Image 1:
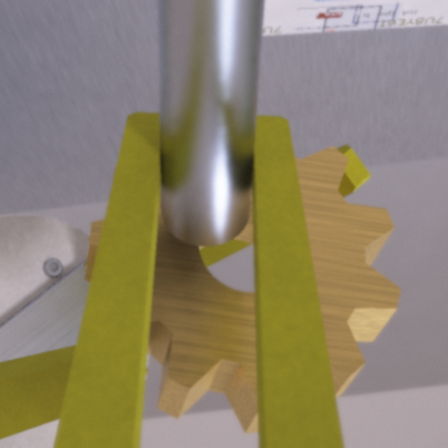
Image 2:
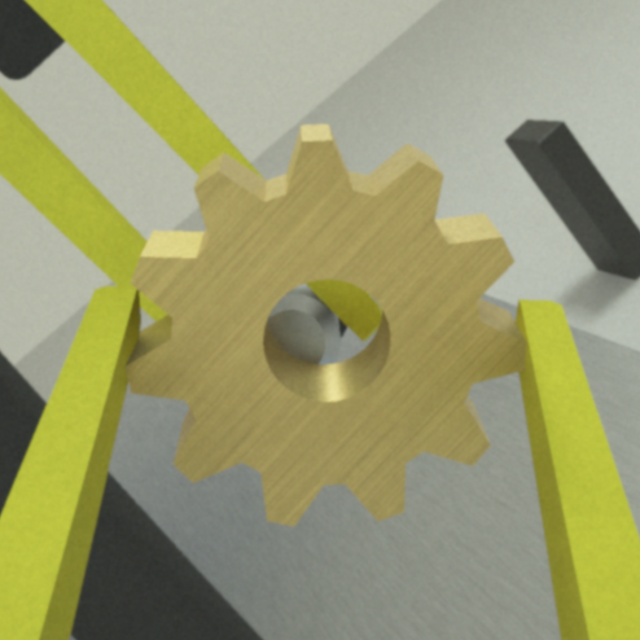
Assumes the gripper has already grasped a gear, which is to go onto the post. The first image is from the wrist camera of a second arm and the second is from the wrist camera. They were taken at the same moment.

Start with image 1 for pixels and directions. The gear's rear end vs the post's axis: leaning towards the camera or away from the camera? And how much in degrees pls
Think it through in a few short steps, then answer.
Leading end at (247, 245)
10 mm back along its center line: (236, 274)
If it were straight, that would be at (245, 286)
The difference has a component of 9.8 px away from the camera
At about 5.62 px/mm, that's 9.8 / 5.62 = 1.7 mm
Its rear end leans asin(1.7 / 10) = 10° that way, so its leading end points towards the camera
Final answer: Away, 10°
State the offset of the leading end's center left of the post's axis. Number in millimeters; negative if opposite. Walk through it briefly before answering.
Leading end at (247, 245), post at (205, 218)
Gap along the axis ≈ 5.1 mm
Pushed straight on, it lands at (249, 222)
Its miss has a component of 44.4 px right
Scale that way ≈ 7.19 px/mm
Offset = 44.4 / 7.19 = 6.2 mm
Final answer: -6.2
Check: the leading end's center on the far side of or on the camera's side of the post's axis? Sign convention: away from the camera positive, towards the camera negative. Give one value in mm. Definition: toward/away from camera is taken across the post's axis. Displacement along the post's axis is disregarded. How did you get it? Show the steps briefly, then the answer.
Leading end at (247, 245), post at (205, 218)
Gap along the axis ≈ 5.1 mm
Pushed straight on, it lands at (249, 222)
Its miss has a component of 1.4 px towards the camera
Scale that way ≈ 5.73 px/mm
Offset = 1.4 / 5.73 = 0.2 mm
Final answer: -0.2
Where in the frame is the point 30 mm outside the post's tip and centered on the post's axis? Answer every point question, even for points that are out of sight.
(202, 337)
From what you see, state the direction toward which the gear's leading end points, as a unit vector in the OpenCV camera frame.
[0.14, -0.60, -0.79]
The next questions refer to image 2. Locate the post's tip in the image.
(291, 343)
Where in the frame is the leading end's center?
(323, 308)
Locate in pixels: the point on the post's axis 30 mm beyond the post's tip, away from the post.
(282, 373)
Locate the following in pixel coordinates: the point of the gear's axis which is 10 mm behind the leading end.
(326, 334)
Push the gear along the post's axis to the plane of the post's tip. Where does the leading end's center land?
(324, 306)
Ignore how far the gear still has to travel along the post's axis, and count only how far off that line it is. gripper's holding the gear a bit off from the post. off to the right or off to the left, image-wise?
to the right
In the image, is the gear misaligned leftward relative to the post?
No
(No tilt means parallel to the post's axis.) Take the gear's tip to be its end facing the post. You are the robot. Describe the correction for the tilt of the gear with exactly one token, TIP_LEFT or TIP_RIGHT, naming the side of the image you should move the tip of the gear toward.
TIP_RIGHT
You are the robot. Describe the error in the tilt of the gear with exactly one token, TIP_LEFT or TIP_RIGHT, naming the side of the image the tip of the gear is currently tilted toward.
TIP_LEFT
